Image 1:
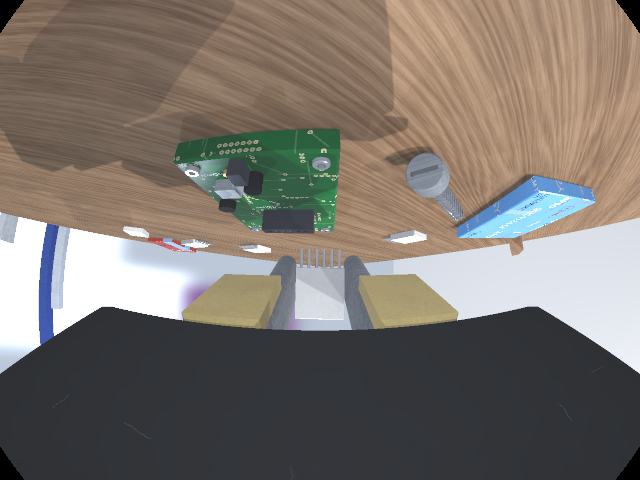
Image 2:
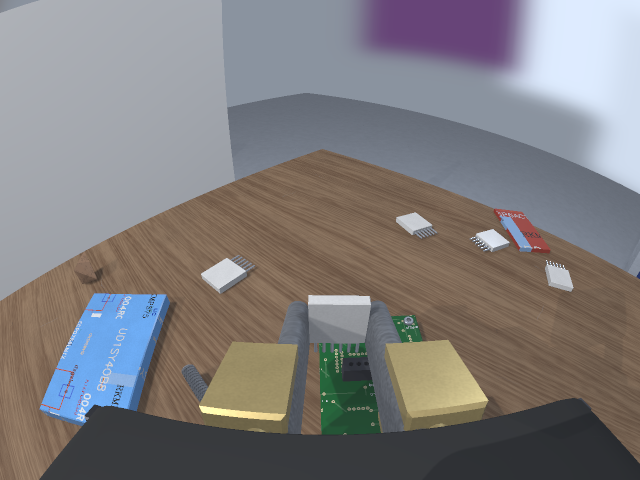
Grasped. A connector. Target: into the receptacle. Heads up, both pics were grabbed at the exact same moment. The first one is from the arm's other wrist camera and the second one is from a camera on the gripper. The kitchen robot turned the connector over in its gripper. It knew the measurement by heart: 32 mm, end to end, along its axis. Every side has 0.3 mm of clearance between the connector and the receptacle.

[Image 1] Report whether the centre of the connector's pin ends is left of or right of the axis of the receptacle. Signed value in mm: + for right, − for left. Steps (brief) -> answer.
Tip at [320, 249], receptacle at [288, 231]
Gap along the axis ≈ 8.1 mm
Pushed straight in, it lands at [321, 232]
Its miss has a component of 33.0 px right
Scale that way ≈ 2.11 px/mm
Offset = 33.0 / 2.11 = 15.6 mm
Answer: 15.6
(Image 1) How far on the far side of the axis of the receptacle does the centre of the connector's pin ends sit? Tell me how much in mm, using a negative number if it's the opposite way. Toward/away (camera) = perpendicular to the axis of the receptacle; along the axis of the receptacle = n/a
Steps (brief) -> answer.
Image 1: tip at [320, 249], receptacle at [288, 231]
Image 2: tip at [336, 351], receptacle at [370, 363]
Let g be the gap along the axis, d the offset away from image 1's camera, and s the offset to the right in image 1
s ≈ 15.7 mm
In image 1 it looks 7.5 mm out along the axis: 0.97 g + 0.25 d - 0.02 s = 7.5
In image 2 it looks 1.8 mm out along the axis: 0.55 g + 0.82 d - 0.17 s = 1.8
Solving: g = 8.0 mm, d = 0.1 mm
Answer: 0.1
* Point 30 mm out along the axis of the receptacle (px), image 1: [285, 295]
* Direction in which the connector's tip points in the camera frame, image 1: [0.02, -0.98, 0.22]
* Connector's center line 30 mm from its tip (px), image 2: [339, 304]
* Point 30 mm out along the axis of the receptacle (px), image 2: [379, 320]
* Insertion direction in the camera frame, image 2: [-0.02, 0.81, 0.58]
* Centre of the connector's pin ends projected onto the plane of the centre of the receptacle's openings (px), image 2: [335, 361]
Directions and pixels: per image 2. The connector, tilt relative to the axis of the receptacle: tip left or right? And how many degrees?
0°
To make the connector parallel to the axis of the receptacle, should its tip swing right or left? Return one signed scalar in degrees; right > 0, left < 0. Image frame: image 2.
0
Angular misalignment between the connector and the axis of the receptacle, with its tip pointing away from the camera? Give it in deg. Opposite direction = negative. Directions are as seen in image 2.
0
